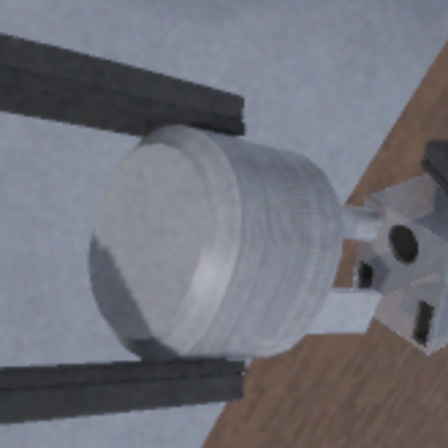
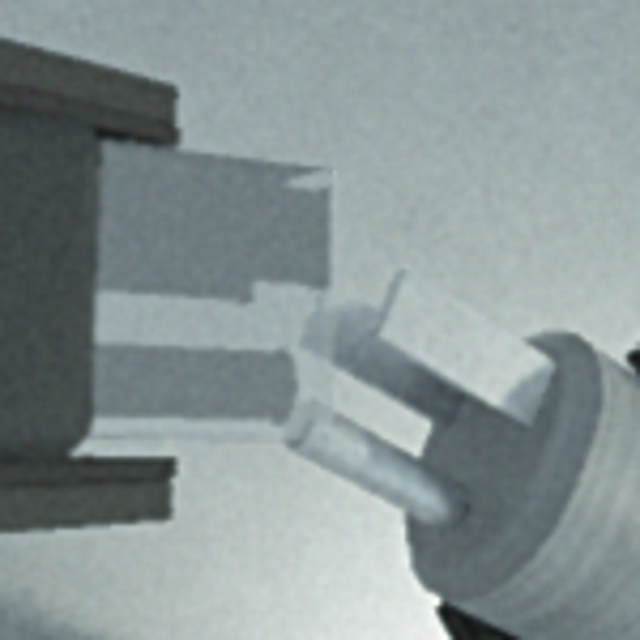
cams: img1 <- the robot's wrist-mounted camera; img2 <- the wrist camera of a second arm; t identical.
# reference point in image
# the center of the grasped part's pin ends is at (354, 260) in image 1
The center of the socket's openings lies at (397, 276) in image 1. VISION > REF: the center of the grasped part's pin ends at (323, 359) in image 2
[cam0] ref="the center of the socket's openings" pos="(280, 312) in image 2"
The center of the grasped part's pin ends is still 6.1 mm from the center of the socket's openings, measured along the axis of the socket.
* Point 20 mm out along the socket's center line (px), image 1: (300, 324)
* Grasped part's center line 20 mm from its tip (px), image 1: (265, 252)
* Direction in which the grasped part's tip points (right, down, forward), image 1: [0.55, -0.02, 0.84]
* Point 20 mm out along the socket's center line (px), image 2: (483, 327)
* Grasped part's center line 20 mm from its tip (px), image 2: (497, 460)
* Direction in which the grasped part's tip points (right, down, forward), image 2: [-0.75, -0.44, -0.49]
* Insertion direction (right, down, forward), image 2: [-0.83, -0.02, -0.56]
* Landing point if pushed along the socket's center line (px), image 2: (258, 355)
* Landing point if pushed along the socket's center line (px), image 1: (382, 248)
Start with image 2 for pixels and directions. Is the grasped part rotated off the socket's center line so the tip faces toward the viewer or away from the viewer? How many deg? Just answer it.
3° away
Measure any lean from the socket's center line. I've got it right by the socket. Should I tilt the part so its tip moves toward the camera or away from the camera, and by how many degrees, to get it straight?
Tip toward the camera, 3°
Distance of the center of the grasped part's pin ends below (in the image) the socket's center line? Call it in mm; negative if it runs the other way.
3.6
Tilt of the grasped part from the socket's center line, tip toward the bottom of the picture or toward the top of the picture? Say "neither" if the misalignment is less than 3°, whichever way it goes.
Up
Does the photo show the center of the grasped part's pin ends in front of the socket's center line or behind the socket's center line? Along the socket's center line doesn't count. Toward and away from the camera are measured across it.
Behind
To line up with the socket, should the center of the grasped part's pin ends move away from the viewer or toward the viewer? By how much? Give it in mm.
3.4 mm toward
